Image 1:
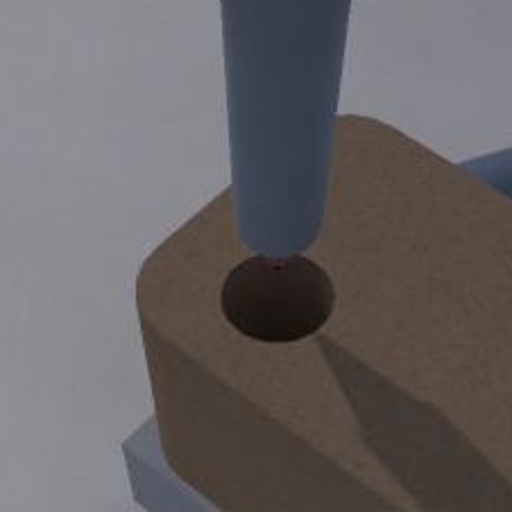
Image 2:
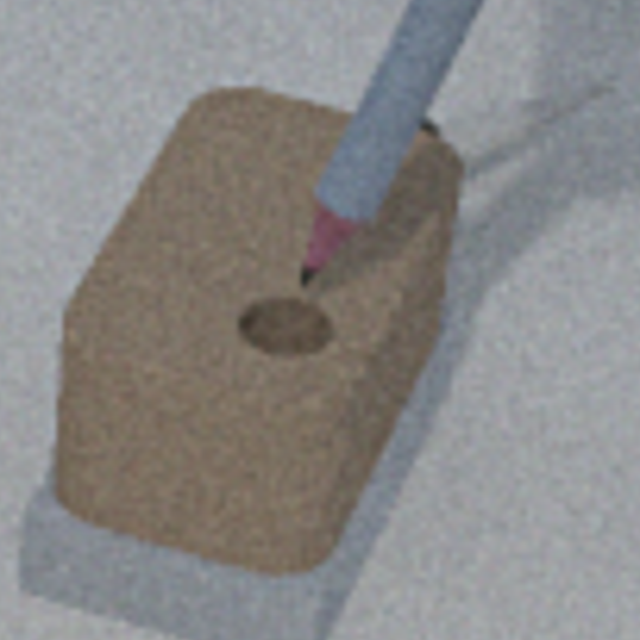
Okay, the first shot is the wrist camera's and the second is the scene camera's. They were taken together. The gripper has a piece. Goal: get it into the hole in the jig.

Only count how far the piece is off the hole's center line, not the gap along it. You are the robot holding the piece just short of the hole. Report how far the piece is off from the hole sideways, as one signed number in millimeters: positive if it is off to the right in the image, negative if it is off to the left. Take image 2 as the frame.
+2 mm

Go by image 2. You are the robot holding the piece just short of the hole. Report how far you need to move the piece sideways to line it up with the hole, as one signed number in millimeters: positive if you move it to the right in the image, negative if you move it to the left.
-2 mm

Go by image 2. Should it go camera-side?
Yes.

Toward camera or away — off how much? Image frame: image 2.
1 mm away from the camera.

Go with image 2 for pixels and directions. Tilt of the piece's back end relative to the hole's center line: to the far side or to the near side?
far side

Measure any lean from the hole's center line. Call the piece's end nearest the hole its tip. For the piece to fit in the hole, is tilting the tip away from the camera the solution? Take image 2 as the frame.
Yes

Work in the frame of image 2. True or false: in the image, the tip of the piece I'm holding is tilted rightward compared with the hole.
False

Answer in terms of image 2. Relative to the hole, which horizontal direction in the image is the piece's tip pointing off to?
Left
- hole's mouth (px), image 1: (277, 296)
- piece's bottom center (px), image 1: (277, 266)
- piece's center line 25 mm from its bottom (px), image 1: (279, 182)
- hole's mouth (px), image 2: (286, 327)
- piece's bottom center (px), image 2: (302, 285)
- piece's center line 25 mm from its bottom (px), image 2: (366, 159)
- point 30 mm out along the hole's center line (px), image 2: (303, 181)
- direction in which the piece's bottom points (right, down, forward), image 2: [-0.36, 0.73, 0.58]
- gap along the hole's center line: 8 mm
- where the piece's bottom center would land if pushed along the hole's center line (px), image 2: (297, 325)
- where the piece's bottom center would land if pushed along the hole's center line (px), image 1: (277, 308)

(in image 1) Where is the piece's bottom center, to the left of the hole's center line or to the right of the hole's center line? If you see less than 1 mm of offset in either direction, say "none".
none
